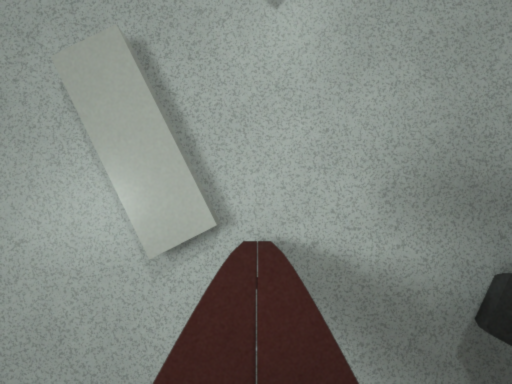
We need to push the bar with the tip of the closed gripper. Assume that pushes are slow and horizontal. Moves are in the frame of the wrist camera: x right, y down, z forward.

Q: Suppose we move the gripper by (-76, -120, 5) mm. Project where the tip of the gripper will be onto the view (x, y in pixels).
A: (133, 46)

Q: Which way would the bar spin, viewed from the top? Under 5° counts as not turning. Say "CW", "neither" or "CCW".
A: neither
